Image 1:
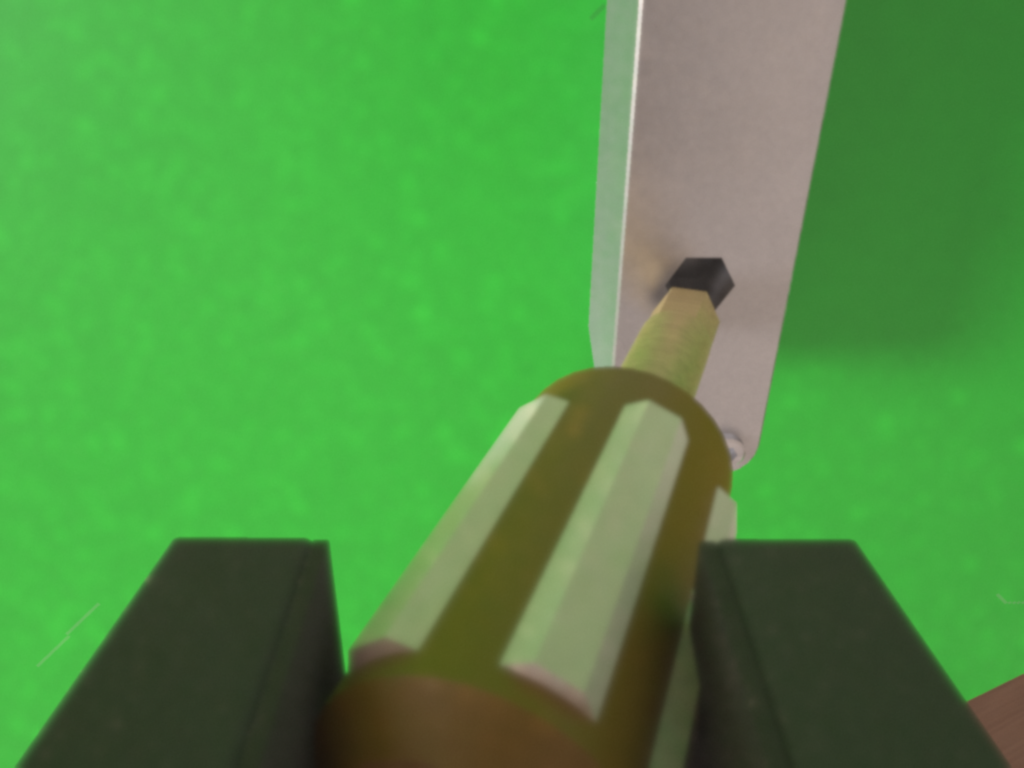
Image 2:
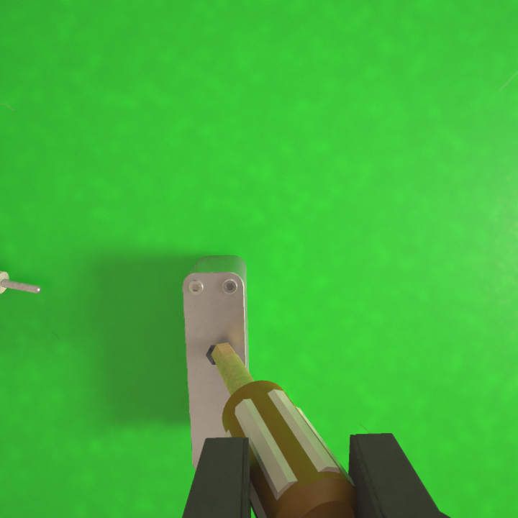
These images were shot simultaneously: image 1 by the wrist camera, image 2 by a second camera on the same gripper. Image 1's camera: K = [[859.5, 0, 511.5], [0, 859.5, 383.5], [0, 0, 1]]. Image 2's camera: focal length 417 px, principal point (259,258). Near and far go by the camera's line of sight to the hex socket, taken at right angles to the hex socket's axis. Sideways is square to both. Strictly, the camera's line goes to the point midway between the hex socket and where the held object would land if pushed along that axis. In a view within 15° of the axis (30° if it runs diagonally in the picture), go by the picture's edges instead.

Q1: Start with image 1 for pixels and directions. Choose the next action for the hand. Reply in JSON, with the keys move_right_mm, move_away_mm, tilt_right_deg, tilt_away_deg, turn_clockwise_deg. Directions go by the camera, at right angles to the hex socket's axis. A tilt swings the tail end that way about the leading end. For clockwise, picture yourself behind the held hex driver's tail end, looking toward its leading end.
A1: {"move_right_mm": 3.1, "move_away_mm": -1.6, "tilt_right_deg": 15, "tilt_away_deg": 13, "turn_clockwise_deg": 0}

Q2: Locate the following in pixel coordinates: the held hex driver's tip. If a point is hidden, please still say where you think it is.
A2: (686,315)

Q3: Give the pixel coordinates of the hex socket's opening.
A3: (700,285)

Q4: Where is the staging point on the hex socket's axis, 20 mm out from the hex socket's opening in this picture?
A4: (730,360)

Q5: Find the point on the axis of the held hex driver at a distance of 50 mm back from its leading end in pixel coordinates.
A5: (596,522)

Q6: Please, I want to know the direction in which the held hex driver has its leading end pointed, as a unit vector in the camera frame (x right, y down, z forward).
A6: [0.33, -0.43, 0.84]

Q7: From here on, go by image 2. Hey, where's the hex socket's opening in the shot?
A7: (217,354)

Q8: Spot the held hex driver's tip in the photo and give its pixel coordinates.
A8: (222,351)

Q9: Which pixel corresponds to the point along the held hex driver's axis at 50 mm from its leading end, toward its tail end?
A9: (267,432)

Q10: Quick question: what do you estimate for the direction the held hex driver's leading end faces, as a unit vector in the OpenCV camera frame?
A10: [-0.34, -0.26, 0.91]

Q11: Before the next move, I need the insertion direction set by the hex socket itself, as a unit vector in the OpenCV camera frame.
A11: [-0.01, -0.18, 0.98]

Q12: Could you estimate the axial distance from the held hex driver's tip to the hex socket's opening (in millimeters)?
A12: 3.6 mm

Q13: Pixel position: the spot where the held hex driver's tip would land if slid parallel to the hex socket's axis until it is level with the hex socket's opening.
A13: (222,348)

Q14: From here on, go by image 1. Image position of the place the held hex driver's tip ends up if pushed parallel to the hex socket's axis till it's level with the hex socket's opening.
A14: (682,302)
